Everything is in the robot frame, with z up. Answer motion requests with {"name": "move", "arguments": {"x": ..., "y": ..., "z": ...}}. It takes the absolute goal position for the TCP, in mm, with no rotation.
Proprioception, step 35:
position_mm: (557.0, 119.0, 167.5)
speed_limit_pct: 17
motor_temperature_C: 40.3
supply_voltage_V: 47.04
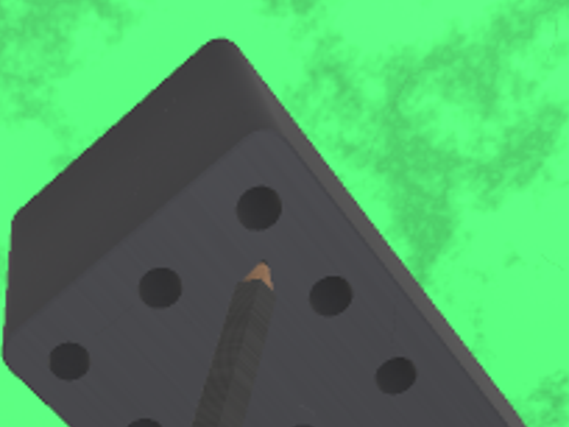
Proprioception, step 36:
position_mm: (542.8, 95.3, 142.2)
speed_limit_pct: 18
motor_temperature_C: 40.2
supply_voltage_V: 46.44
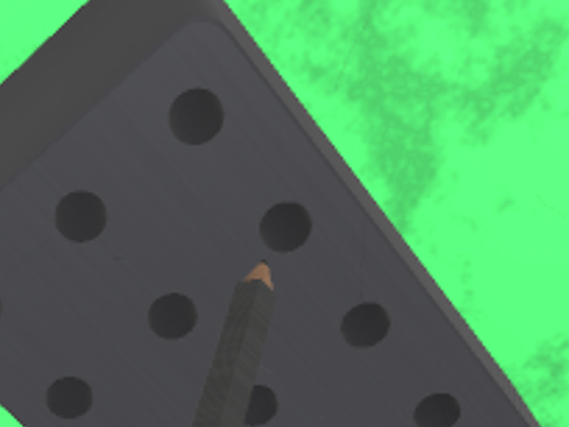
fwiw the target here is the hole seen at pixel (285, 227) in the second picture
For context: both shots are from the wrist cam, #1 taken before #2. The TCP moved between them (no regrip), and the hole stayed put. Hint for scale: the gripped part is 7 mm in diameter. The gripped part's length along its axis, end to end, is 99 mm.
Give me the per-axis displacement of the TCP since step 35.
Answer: (-14.2, -23.7, -25.3)

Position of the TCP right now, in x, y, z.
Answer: (542.8, 95.3, 142.2)
